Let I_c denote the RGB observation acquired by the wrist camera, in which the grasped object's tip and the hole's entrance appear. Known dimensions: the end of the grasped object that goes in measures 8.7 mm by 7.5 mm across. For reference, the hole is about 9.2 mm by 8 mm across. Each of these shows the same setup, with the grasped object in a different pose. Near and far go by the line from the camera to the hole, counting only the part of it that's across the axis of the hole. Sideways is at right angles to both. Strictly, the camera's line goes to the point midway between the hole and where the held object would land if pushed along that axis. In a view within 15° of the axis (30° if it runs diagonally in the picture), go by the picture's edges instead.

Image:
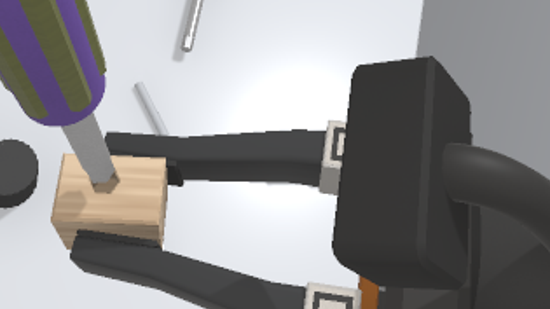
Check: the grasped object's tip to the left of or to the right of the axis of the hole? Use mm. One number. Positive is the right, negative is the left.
0
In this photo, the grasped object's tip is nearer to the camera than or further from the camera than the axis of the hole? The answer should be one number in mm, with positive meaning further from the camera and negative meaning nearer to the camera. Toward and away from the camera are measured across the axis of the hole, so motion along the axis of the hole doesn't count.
0
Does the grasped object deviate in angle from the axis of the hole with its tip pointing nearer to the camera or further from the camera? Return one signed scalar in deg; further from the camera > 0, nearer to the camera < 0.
0.0
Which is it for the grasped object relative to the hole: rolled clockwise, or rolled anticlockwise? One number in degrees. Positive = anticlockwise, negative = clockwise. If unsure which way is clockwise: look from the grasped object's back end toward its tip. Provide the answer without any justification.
7.1
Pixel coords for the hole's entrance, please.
[104, 180]

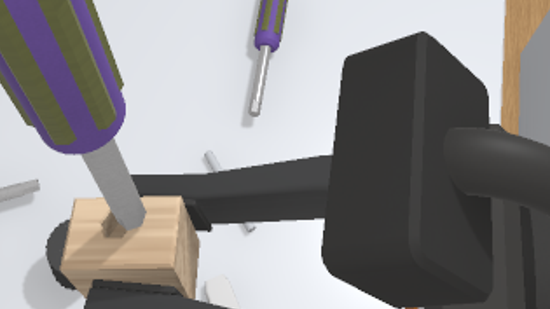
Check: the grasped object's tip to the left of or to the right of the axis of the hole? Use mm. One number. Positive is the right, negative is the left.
5
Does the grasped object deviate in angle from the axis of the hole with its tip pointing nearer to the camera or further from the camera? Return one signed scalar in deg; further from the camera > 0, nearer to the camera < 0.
2.6
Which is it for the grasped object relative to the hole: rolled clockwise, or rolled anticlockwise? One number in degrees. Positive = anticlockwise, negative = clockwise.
19.8
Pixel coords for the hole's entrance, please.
[115, 223]

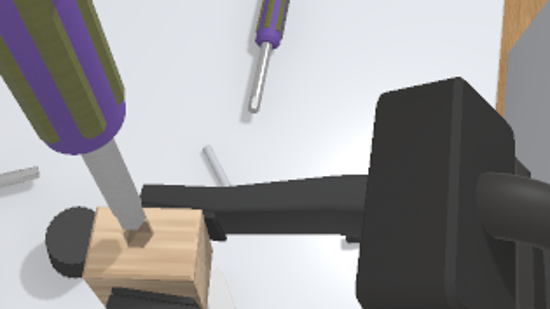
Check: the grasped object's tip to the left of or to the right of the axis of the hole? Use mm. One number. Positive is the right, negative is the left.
1
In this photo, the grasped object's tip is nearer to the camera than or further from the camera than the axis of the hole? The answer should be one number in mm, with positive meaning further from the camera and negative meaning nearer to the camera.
1
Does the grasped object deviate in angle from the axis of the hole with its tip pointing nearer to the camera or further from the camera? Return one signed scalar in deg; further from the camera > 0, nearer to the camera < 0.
0.0
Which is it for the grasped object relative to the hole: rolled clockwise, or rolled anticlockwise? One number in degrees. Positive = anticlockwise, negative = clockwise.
1.7
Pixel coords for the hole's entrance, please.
[137, 233]

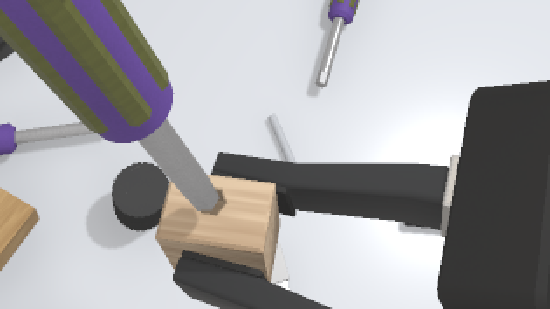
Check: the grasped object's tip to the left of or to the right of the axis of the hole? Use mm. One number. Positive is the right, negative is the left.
-1
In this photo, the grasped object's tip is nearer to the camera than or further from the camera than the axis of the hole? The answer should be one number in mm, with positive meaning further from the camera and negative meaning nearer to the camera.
-1
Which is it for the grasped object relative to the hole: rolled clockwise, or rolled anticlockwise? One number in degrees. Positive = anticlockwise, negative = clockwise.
8.5
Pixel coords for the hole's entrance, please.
[210, 200]

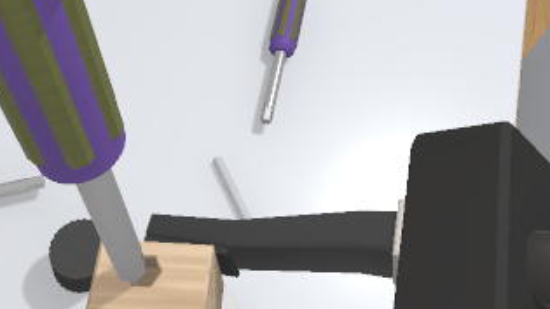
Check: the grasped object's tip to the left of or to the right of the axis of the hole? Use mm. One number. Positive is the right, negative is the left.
-2
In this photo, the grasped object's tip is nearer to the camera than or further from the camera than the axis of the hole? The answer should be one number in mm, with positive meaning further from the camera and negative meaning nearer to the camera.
2
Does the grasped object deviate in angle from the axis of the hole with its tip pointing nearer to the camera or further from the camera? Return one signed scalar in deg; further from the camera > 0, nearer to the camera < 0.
-6.5
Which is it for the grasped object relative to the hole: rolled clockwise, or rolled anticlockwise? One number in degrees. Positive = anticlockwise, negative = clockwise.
-11.2
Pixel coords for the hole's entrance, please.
[144, 270]

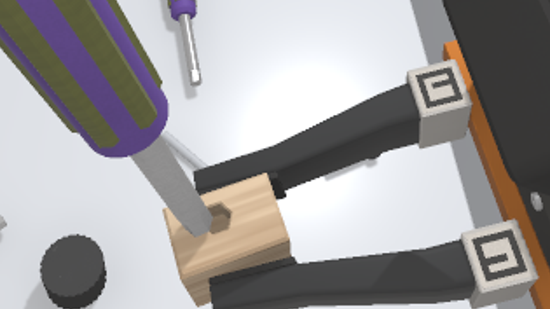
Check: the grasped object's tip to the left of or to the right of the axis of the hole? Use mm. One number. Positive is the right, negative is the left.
-5
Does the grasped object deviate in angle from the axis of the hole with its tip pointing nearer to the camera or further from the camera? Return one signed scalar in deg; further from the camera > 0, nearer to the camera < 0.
-7.9
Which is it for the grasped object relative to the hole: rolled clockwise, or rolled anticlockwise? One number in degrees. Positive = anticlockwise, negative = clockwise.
2.2
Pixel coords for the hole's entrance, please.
[215, 218]

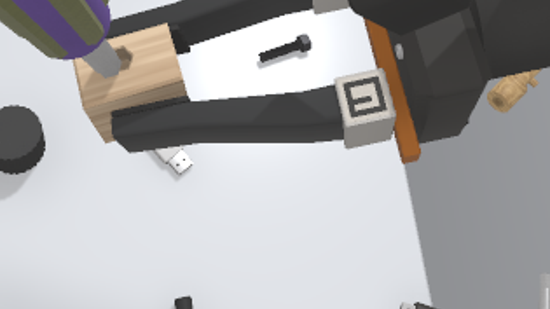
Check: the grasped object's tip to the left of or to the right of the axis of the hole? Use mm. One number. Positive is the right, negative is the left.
-4
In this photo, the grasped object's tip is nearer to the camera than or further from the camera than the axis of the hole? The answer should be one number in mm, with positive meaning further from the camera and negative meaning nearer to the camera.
-1
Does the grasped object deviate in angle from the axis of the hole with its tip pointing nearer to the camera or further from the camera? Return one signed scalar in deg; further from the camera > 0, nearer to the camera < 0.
12.3
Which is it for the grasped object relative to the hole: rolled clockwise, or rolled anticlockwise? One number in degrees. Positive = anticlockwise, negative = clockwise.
0.0
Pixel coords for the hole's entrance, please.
[118, 59]

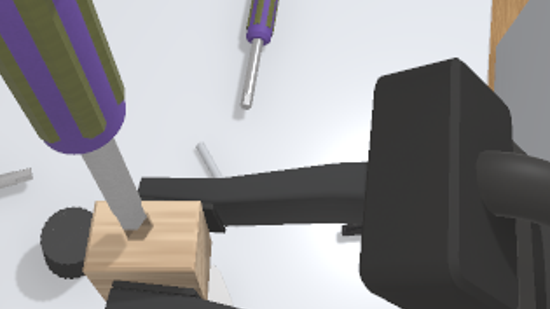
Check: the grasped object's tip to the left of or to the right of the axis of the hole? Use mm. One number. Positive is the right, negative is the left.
0
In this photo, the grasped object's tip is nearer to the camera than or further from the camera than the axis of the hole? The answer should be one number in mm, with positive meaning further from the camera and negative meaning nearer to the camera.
0
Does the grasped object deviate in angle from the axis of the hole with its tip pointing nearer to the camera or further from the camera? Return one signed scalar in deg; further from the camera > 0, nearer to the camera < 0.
0.0
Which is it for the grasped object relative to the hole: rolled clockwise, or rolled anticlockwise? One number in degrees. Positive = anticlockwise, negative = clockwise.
0.0
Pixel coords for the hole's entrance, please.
[136, 226]
